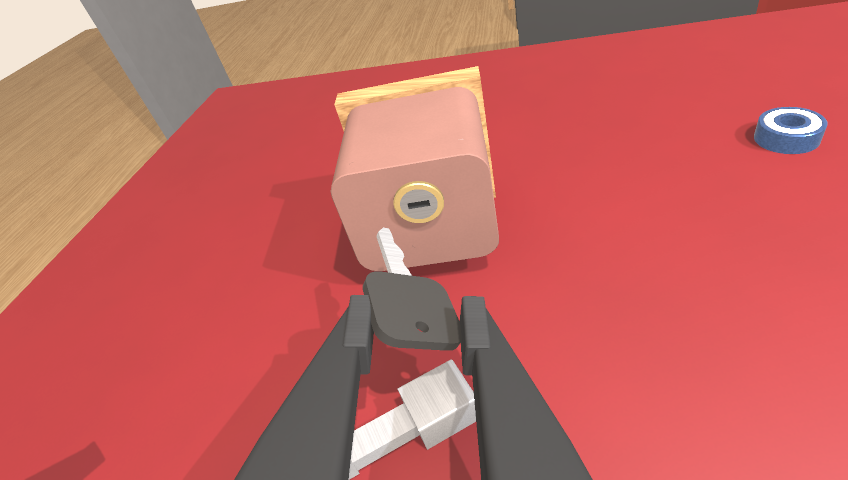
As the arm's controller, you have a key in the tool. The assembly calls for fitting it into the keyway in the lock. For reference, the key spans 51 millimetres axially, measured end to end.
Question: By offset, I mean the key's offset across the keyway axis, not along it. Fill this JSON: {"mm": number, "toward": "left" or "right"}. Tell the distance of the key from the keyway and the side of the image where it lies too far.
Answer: {"mm": 11.1, "toward": "left"}

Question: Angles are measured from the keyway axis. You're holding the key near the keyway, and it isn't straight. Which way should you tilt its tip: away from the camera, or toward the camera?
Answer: toward

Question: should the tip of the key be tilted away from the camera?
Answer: no

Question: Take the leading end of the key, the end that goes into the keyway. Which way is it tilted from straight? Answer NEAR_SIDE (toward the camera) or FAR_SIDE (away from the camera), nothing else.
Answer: FAR_SIDE

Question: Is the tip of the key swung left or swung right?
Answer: It's swung left.

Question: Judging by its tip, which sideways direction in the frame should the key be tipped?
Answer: Right

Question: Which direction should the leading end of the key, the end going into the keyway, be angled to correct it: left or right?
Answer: right

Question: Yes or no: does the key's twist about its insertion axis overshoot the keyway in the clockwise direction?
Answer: Yes

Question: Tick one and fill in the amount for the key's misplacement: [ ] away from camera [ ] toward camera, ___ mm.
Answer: Away from camera, 6.5 mm

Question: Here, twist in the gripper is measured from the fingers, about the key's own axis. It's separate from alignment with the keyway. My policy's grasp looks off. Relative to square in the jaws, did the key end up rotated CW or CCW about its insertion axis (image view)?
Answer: CW

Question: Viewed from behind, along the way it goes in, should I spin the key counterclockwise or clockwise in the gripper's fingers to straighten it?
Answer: counterclockwise
